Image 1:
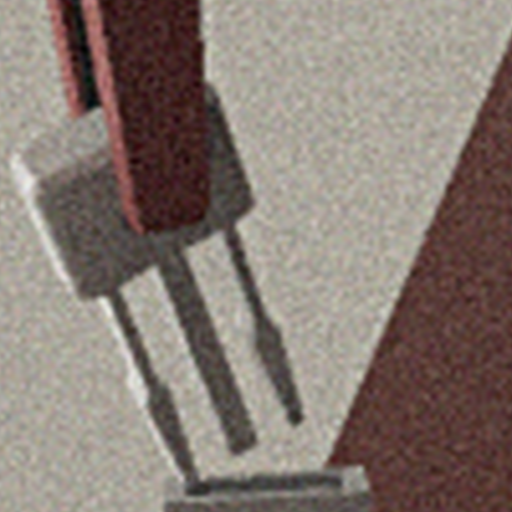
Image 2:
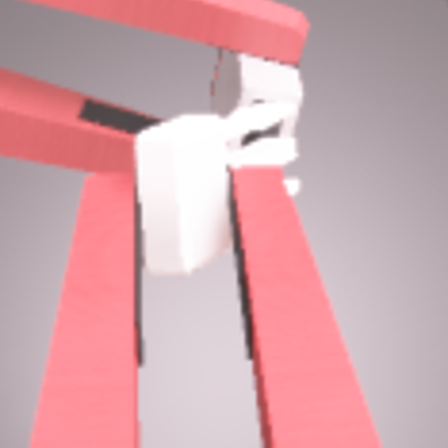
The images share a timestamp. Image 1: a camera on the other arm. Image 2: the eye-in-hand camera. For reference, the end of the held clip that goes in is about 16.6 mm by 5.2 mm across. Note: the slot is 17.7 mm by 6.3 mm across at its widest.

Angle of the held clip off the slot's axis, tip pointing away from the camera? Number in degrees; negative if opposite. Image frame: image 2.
26
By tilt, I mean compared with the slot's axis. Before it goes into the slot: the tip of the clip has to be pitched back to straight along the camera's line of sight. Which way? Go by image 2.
Toward the lens
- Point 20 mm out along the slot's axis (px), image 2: (267, 212)
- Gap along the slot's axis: 4.2 mm
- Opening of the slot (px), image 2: (259, 144)
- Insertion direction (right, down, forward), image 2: [-0.04, -0.36, 0.93]
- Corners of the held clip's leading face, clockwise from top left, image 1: (169, 461), (284, 394), (306, 420), (188, 489)
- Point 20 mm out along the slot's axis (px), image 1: (258, 302)
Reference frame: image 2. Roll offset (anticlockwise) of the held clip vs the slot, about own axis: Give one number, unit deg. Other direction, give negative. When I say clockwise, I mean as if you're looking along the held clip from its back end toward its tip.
21
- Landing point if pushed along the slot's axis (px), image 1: (239, 478)
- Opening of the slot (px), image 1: (266, 484)
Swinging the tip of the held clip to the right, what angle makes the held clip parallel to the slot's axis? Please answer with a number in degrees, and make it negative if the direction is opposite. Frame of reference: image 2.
-24
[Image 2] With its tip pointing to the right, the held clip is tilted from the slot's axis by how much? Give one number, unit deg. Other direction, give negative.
24
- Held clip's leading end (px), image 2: (282, 146)
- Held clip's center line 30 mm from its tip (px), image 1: (158, 241)
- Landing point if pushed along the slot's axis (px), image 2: (280, 133)
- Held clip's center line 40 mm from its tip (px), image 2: (177, 196)
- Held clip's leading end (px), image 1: (237, 441)
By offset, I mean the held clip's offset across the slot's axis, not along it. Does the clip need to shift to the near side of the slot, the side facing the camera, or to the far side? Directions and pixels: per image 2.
far
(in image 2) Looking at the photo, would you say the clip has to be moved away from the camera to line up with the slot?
Yes
